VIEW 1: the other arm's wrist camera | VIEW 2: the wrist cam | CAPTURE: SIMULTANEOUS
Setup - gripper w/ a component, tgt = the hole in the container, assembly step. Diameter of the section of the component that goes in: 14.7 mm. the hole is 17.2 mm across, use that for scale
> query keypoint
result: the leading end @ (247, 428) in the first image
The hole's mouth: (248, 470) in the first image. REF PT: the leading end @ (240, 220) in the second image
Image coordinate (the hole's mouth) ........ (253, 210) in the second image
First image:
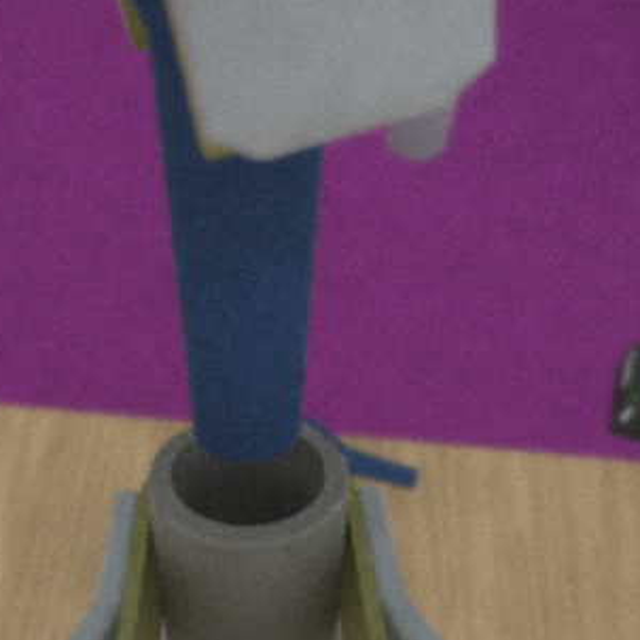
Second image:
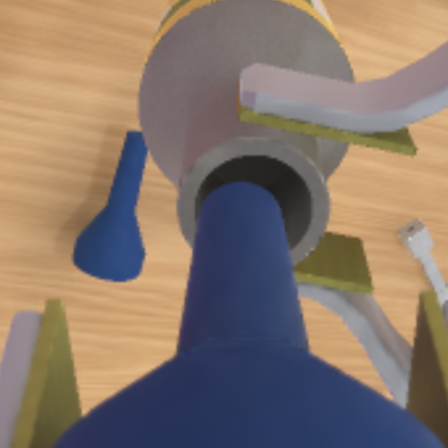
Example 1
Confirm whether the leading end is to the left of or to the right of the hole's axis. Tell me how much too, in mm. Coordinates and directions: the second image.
Left, 2.0 mm
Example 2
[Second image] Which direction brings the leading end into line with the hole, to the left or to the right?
Right
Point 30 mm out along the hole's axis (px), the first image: (243, 209)
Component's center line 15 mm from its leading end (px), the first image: (245, 306)
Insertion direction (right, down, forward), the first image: [0.02, 0.82, 0.57]
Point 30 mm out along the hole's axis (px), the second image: (259, 318)
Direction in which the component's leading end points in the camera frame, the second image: [-0.01, -0.39, 0.92]
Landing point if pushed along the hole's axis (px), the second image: (240, 207)
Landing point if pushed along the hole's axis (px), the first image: (247, 458)
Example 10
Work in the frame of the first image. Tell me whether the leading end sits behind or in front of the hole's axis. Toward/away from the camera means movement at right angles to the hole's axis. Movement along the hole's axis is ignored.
Behind
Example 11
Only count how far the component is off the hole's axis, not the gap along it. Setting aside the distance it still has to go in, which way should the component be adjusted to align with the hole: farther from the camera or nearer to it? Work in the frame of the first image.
Nearer
